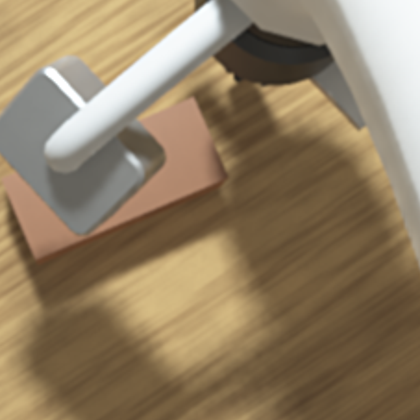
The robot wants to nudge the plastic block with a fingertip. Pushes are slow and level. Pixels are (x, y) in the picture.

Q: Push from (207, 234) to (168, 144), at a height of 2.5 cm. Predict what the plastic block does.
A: It slides, and turns counterclockwise by about 30° (seen from above).
